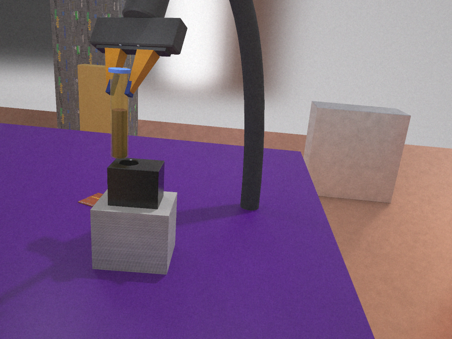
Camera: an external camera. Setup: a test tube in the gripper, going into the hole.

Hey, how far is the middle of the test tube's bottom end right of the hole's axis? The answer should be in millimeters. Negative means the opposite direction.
-14.6
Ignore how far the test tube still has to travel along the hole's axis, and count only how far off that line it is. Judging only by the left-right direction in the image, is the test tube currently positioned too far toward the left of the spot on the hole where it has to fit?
Yes
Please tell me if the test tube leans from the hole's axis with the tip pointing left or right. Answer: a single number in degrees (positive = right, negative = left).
0
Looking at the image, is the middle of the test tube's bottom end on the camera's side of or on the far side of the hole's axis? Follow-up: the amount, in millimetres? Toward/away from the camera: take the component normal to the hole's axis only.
Unclear from this view: somewhere between 4.0 mm to the far side and 26.0 mm to the far side. A closer look or another angle would help.
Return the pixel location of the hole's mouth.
(128, 162)
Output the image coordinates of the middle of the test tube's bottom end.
(119, 156)
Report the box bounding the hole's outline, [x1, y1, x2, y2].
[119, 159, 138, 165]
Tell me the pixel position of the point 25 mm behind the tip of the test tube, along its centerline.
(119, 141)
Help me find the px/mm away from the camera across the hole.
0.2
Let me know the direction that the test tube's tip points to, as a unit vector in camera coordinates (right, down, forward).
[-0.09, 0.94, 0.33]
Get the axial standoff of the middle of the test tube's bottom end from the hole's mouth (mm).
6.5
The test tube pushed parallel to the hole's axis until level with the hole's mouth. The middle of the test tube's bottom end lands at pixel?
(119, 160)
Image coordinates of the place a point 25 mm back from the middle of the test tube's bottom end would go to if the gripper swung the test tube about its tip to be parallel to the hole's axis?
(119, 141)
